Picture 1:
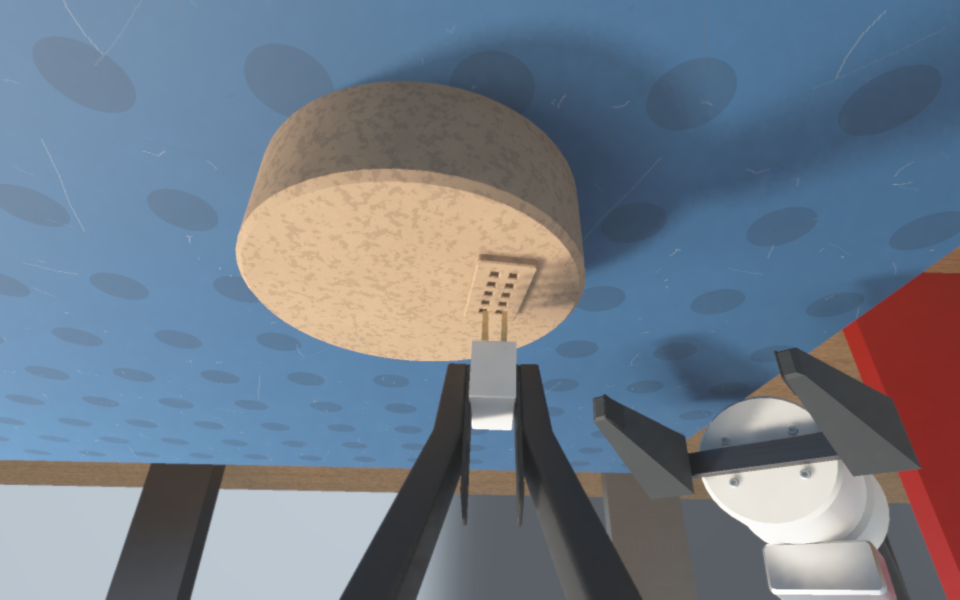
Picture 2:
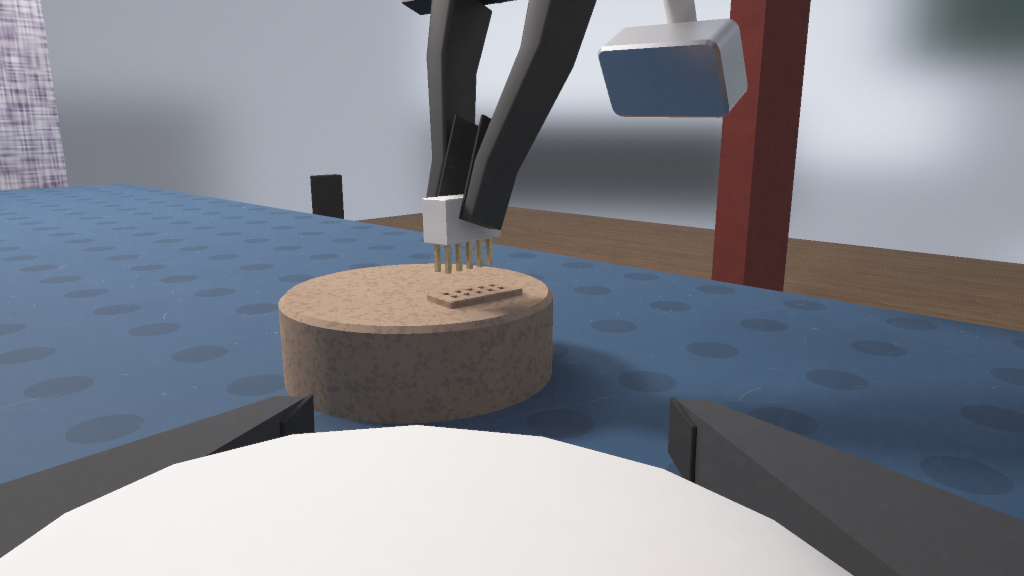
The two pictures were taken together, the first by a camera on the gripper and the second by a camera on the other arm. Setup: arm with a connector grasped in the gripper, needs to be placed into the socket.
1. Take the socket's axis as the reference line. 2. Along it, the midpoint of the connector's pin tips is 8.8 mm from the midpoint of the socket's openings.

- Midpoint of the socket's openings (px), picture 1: [497, 294]
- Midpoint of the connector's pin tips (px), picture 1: [494, 329]
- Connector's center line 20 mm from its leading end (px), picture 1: [492, 396]
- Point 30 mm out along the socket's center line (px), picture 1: [498, 395]
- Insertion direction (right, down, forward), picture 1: [0.02, -0.86, 0.51]
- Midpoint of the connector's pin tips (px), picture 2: [464, 268]
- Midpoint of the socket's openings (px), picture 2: [475, 290]
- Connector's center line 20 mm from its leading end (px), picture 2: [462, 210]
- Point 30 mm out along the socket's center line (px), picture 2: [474, 206]
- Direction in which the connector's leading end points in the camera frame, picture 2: [0.02, 0.98, 0.21]
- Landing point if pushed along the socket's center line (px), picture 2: [464, 292]
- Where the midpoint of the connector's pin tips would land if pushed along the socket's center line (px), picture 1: [494, 302]

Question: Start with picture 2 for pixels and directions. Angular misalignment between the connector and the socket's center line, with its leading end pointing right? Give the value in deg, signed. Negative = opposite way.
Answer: 1

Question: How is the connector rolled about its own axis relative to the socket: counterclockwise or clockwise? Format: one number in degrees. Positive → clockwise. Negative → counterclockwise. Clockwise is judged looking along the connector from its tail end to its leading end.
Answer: -10

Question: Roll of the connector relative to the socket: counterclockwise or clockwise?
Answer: Counterclockwise
